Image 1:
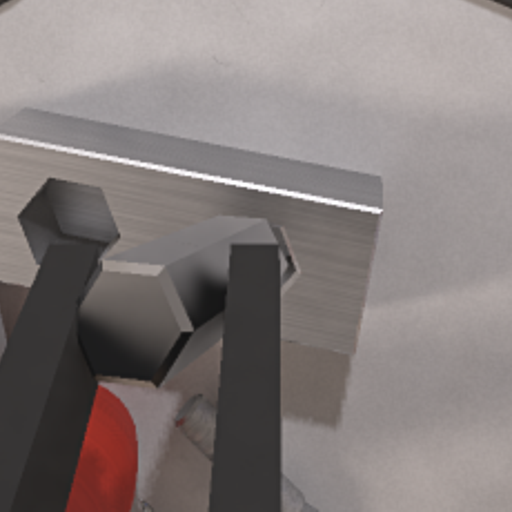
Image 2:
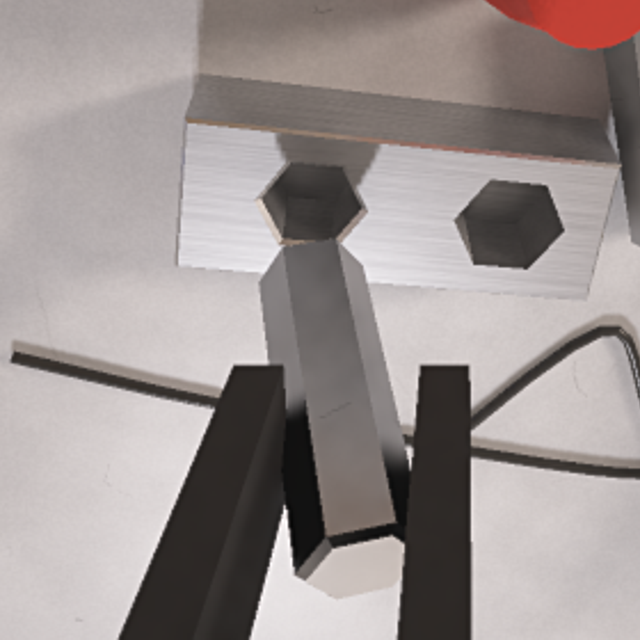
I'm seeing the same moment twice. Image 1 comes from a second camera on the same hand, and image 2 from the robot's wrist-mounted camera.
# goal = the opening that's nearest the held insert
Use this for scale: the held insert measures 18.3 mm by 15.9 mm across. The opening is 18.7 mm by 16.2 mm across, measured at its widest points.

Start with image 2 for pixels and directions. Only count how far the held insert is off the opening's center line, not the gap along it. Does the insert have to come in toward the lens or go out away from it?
in
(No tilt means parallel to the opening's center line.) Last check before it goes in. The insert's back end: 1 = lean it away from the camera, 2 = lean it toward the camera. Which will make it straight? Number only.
2
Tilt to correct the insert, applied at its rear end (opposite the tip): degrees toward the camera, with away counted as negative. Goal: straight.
13°
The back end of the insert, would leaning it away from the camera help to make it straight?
No
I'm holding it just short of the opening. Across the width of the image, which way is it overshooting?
To the right.
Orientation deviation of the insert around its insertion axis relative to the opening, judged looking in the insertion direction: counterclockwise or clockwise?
counterclockwise
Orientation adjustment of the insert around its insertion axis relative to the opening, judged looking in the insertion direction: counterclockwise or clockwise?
clockwise
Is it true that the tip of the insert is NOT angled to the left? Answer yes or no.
no
